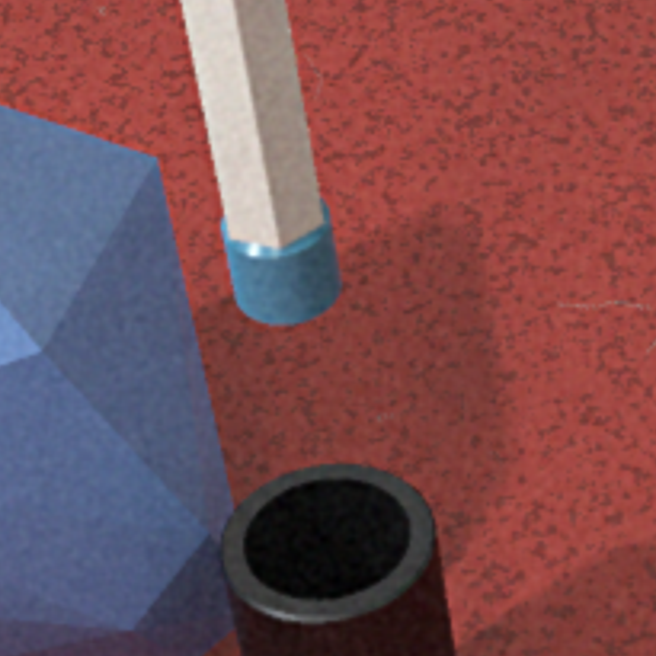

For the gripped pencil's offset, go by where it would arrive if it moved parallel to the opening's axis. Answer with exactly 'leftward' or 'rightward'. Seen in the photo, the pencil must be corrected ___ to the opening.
leftward
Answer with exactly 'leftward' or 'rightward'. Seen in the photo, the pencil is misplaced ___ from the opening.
rightward
